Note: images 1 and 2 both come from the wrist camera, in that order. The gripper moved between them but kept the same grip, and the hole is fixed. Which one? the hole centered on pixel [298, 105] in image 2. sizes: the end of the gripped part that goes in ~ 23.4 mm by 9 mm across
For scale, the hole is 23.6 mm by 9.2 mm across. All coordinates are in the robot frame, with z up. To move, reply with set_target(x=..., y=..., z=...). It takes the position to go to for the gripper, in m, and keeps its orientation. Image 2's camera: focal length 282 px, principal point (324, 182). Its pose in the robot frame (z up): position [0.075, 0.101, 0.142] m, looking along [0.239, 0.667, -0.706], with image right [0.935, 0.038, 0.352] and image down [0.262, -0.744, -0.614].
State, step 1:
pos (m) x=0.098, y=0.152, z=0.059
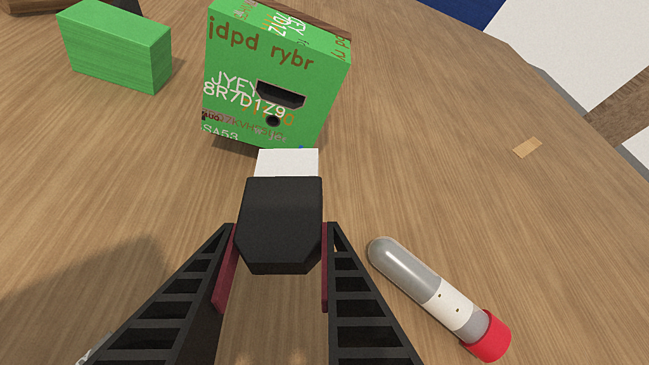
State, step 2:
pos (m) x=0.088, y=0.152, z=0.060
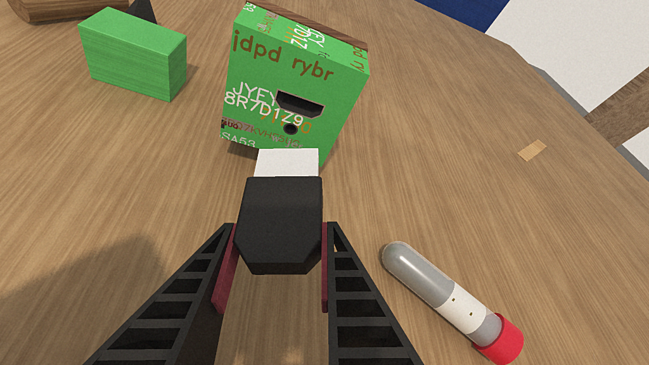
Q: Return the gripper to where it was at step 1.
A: set_target(x=0.098, y=0.152, z=0.059)
